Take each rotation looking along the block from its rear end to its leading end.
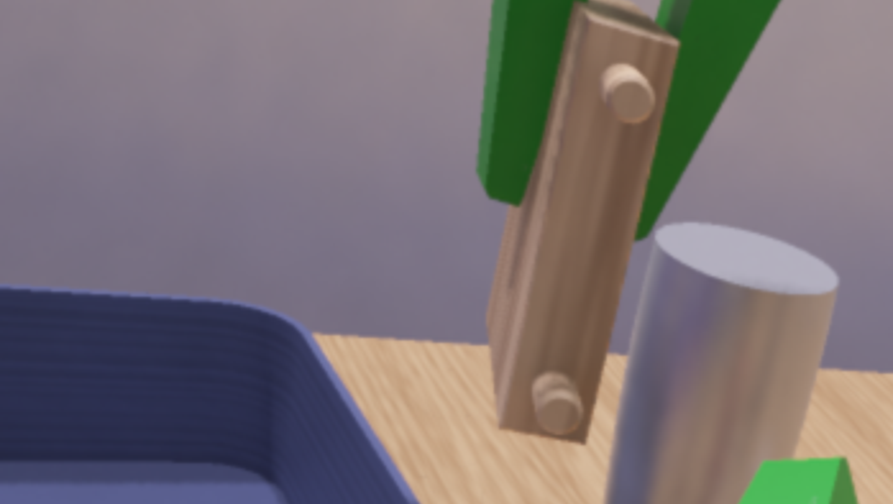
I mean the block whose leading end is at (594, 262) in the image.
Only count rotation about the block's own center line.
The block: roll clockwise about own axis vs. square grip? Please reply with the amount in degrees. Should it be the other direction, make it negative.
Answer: 4.1
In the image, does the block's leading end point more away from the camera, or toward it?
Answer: toward
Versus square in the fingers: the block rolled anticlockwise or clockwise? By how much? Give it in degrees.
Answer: 4.1° clockwise
